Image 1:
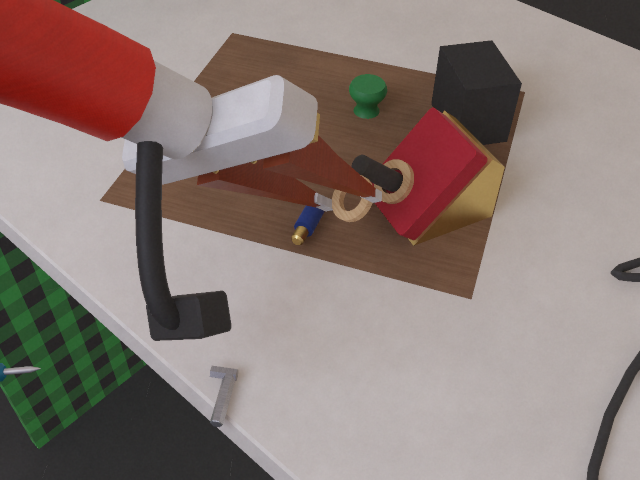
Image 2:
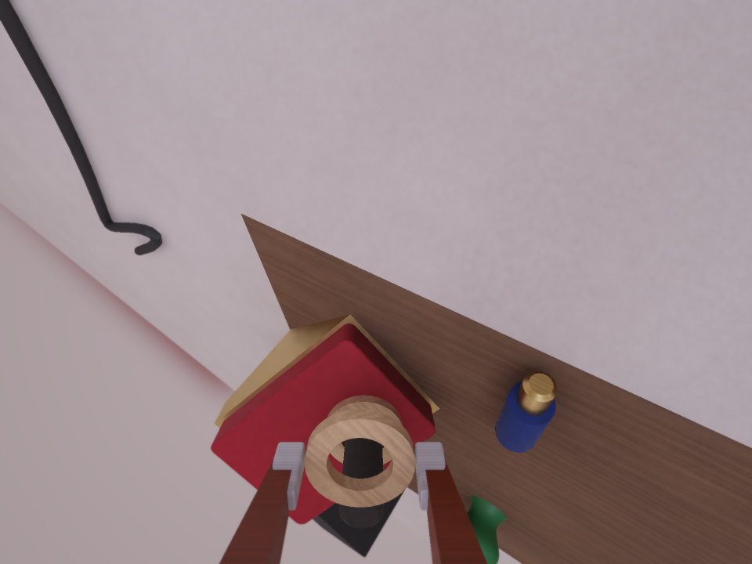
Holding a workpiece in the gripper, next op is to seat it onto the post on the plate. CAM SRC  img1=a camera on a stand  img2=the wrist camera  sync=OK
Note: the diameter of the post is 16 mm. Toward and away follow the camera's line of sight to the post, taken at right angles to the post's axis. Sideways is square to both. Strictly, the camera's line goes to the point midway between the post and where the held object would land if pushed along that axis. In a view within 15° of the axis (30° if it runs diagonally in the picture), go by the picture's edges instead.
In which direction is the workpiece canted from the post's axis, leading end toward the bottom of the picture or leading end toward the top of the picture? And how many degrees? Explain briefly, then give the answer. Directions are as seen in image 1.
Leading end at (354, 199)
10 mm back along its center line: (346, 195)
If it were straight, that would be at (346, 195)
The difference has a component of 0.4 px toward the top of the picture
At about 1.4 px/mm, that's 0.4 / 1.4 = 0.3 mm
Its tail end leans asin(0.3 / 10) = 2° that way, so its leading end points toward the bottom of the picture
Answer: 2 deg down
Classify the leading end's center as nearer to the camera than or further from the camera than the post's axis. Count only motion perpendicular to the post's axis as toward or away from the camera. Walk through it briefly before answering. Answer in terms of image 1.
Image 1: leading end at (354, 199), post at (358, 164)
Image 2: leading end at (360, 453), post at (361, 515)
Let g be the gap along the axis, d the offset away from image 1's camera, and s the offset downward in image 1
s ≈ 24.2 mm
In image 1 it looks -9.1 mm out along the axis: 0.68 g + 0.73 d - 0.02 s = -9.1
In image 2 it looks -1.0 mm across the axis (right is positive): 0.89 d + 0.45 s = -1.0
Solving: g = 1.7 mm, d = -13.4 mm
Answer: nearer
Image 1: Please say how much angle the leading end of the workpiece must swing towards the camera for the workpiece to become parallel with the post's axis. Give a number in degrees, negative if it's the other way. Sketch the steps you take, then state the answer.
If it were straight, the workpiece would be seen about 42° from end-on
It's seen about 43° from end-on
Its tail end leans 43 - 42 = 1° further from the camera, so its leading end points nearer to the camera
Answer: -1
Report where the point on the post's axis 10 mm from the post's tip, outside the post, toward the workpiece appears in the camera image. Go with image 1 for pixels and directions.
(349, 160)
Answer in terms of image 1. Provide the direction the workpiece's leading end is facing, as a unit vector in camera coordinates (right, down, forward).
[0.65, 0.26, 0.72]
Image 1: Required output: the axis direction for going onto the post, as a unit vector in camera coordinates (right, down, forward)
[0.65, 0.23, 0.72]
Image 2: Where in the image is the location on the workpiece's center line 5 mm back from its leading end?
(359, 464)
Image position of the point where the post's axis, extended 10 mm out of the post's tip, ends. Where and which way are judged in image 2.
(360, 539)
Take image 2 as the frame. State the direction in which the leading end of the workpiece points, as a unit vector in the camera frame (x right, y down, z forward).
[0.00, -0.35, 0.94]
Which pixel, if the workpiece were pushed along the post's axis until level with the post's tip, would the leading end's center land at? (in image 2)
(360, 449)
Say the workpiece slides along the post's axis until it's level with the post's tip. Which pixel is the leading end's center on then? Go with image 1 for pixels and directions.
(356, 199)
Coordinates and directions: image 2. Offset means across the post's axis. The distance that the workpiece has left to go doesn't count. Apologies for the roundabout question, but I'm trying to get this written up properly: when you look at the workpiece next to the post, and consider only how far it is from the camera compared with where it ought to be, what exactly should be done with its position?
Move it farther from the camera
